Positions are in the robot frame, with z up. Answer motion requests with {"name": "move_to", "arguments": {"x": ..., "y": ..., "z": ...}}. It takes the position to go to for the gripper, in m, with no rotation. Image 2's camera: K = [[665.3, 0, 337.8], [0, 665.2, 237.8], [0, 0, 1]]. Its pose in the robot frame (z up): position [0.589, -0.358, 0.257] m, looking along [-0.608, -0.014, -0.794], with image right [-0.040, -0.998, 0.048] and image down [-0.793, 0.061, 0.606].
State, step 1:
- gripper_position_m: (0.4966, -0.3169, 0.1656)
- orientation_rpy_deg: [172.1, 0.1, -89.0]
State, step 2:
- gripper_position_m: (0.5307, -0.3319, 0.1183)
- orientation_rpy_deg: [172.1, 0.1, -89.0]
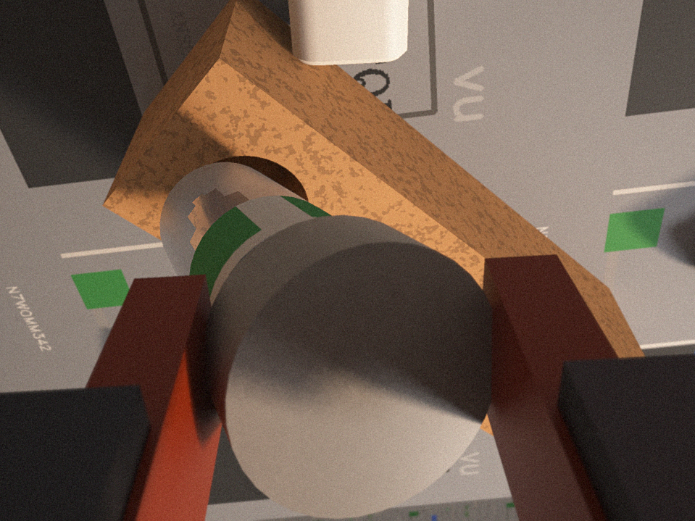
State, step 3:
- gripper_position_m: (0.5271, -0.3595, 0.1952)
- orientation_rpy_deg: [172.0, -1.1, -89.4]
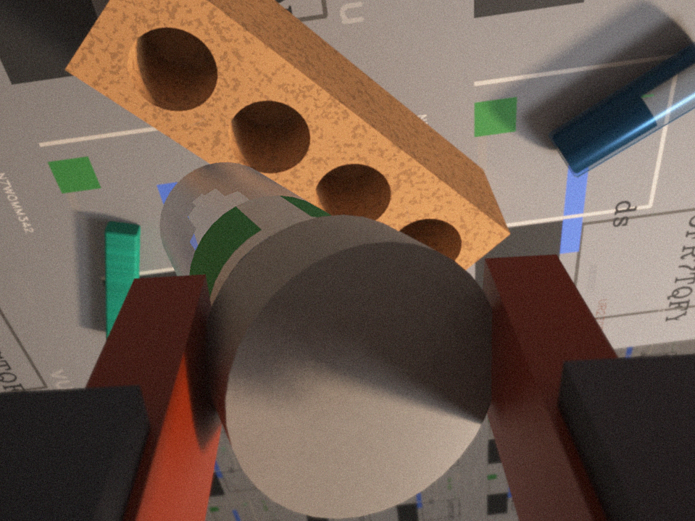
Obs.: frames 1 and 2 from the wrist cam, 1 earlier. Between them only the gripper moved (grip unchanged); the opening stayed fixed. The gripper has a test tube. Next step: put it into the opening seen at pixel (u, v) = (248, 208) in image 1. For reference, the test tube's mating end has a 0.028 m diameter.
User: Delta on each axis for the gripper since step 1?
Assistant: (0.0305, -0.0426, 0.0296)
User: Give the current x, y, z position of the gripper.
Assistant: (0.5271, -0.3595, 0.1952)
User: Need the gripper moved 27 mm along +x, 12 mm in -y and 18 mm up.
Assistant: {"name": "move_to", "arguments": {"x": 0.5541, "y": -0.3715, "z": 0.2132}}
